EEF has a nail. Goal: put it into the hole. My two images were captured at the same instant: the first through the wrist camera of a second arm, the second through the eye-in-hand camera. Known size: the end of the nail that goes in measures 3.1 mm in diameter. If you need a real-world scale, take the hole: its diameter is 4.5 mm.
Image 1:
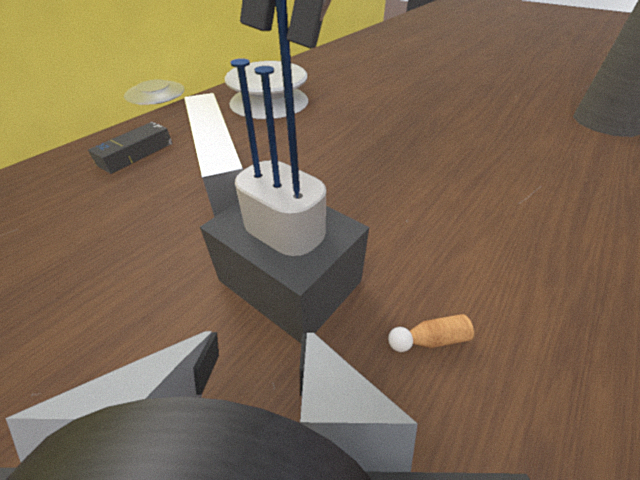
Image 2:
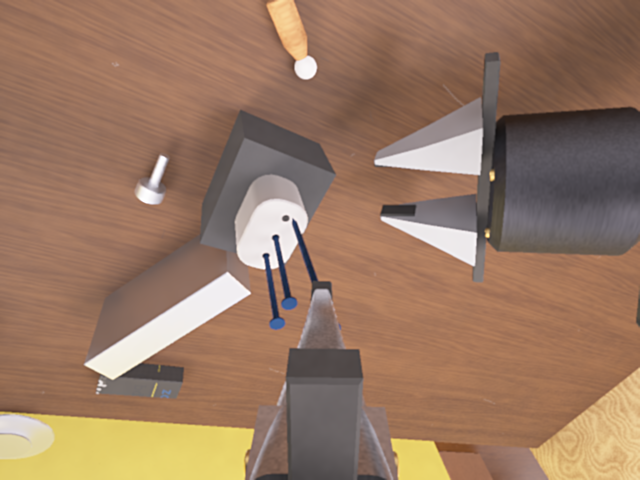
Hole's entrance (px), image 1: [298, 195]
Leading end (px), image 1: [297, 198]
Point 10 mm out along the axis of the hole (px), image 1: [296, 176]
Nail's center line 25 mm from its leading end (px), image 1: [292, 146]
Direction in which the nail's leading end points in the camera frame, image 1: [0.02, 0.67, 0.74]
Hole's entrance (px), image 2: [285, 218]
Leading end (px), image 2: [292, 218]
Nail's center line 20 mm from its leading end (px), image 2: [300, 241]
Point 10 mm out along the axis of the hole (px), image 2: [288, 229]
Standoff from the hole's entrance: 1.2 mm
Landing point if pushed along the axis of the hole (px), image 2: [292, 216]
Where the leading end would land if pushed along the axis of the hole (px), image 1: [297, 200]

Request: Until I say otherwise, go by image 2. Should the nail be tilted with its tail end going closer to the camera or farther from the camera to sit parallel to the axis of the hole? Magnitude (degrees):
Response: 1 degree closer

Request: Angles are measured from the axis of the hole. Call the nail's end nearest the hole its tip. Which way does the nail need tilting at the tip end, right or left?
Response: Right

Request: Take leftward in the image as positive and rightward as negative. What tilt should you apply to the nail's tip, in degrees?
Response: -2°

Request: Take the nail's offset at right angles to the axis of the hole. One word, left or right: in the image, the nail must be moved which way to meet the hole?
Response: left
